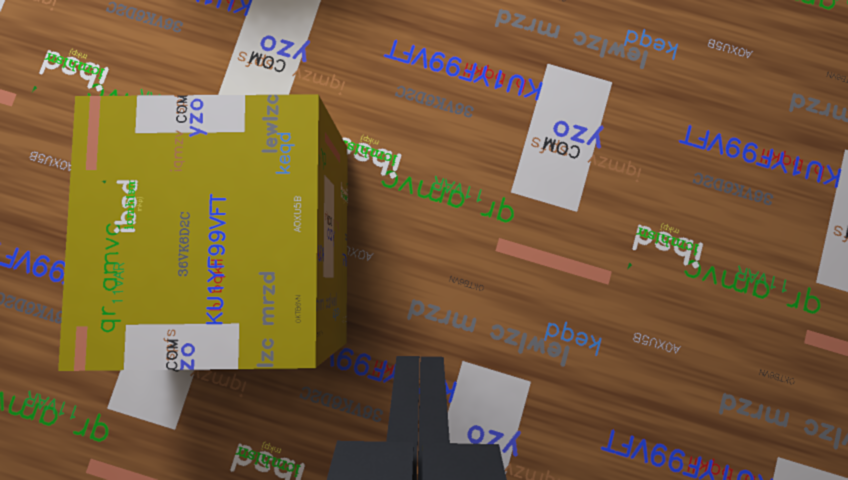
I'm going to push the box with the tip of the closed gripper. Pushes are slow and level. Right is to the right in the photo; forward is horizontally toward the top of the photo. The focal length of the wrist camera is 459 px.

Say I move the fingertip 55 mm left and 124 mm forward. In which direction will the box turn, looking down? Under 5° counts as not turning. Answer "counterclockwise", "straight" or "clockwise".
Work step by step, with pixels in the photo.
The push goes from (419, 384) to (272, 42).
In the photo, it goes mostly up.
The center of mass is at (230, 237). Projected to the push's height, it's at (199, 230).
The push's line passes right of the center of mass.
Pushing up, right of the center of mass, turns it counterclockwise.
Answer: counterclockwise

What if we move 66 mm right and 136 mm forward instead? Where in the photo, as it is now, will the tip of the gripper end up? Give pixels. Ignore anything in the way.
(594, 12)

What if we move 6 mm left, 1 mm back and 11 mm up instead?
(400, 394)

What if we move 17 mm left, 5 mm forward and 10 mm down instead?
(374, 364)

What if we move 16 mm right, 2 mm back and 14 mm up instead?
(468, 400)

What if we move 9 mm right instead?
(445, 384)

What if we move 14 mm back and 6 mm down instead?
(419, 419)
